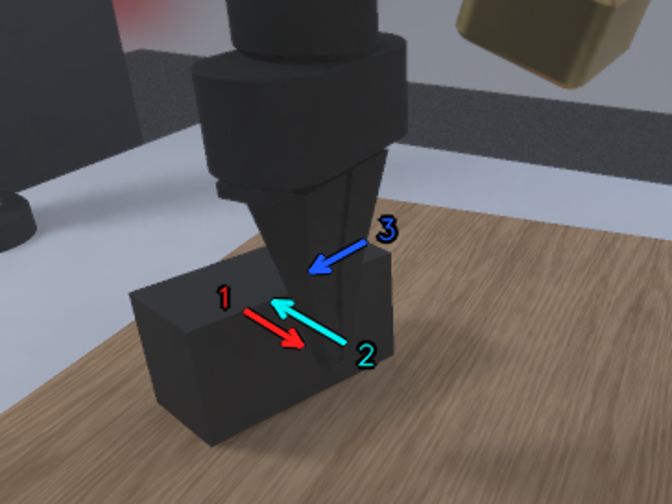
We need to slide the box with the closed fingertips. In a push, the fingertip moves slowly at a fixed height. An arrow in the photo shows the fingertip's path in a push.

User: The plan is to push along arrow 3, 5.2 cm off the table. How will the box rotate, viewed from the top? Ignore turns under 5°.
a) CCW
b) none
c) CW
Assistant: b
